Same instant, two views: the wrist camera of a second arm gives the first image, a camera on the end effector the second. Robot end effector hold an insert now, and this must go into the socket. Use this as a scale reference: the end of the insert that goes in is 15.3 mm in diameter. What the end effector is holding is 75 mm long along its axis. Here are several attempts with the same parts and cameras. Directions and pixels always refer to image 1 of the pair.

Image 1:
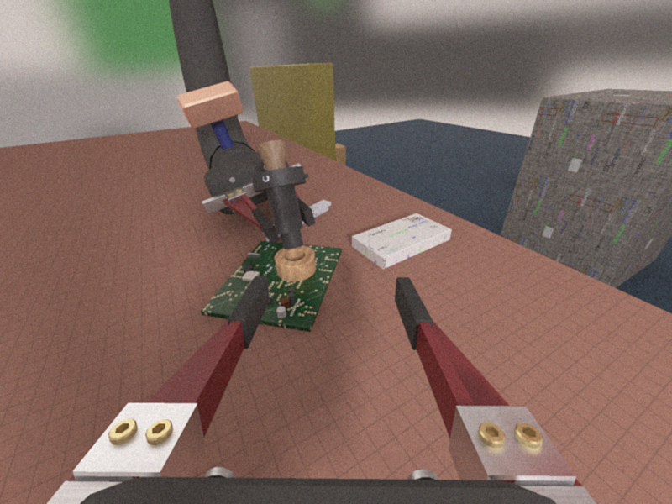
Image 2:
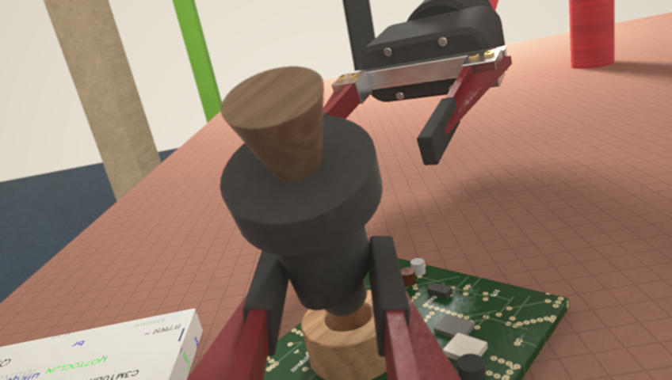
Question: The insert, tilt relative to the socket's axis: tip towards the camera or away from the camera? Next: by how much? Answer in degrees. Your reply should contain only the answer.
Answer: Towards, 23 degrees
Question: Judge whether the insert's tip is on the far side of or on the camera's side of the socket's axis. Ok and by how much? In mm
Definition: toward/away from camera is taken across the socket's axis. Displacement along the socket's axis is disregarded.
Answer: 0 mm
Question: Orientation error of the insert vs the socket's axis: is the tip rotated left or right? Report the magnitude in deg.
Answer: Right, 5 degrees
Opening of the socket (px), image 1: (294, 255)

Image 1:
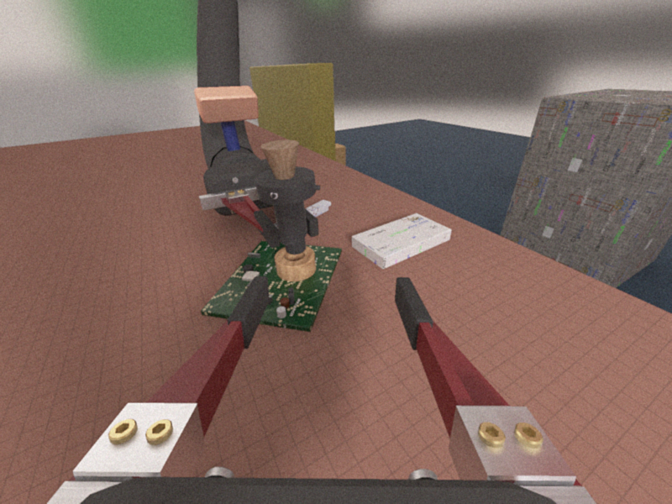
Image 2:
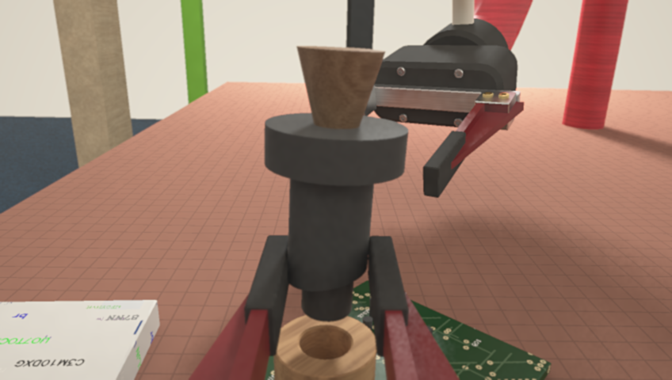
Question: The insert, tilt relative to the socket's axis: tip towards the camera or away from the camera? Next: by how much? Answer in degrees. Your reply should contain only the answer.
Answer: Away, 2 degrees
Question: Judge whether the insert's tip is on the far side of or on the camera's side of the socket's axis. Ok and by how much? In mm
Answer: Camera's side, 5 mm
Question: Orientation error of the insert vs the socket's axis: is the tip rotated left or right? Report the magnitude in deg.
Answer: Right, 1 degree
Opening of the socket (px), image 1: (294, 255)

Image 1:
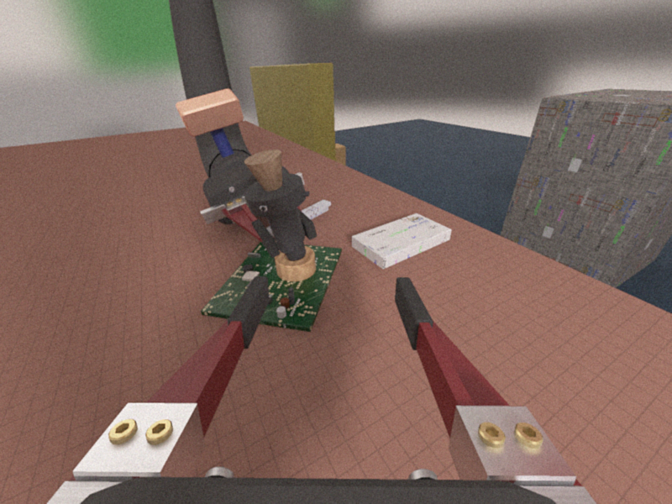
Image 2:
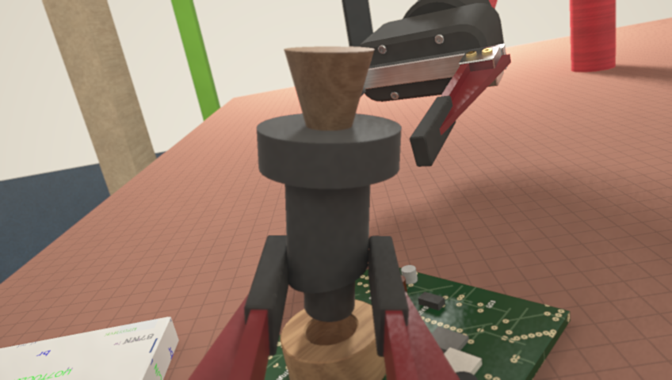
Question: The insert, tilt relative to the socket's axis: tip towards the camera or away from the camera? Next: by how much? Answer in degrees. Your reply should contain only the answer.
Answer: Away, 3 degrees
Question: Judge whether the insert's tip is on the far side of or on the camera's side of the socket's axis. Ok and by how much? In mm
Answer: Camera's side, 5 mm
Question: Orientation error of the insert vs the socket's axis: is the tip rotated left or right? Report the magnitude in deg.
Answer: Right, 10 degrees
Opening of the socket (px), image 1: (294, 255)

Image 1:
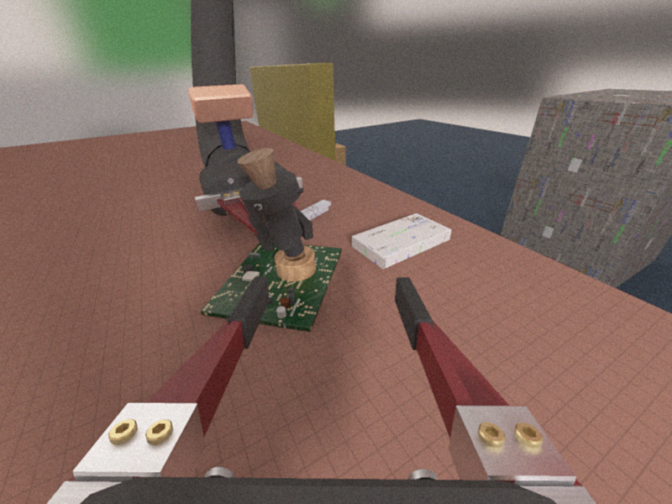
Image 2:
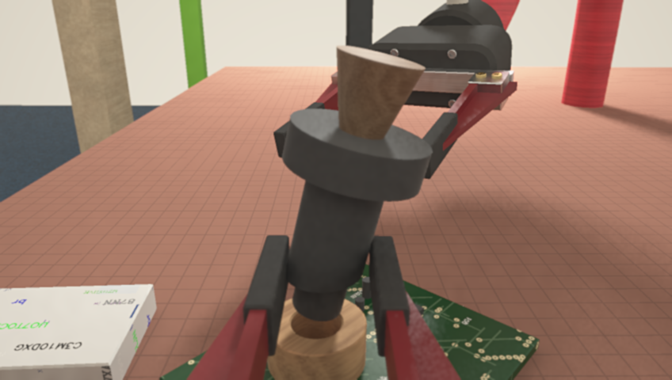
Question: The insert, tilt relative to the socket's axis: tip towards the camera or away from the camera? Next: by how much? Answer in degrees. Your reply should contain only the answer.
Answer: Away, 3 degrees
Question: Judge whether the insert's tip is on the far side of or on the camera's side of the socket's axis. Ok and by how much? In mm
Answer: Camera's side, 2 mm
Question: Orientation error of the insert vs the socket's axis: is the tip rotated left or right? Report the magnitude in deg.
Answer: Right, 12 degrees
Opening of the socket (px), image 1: (294, 255)
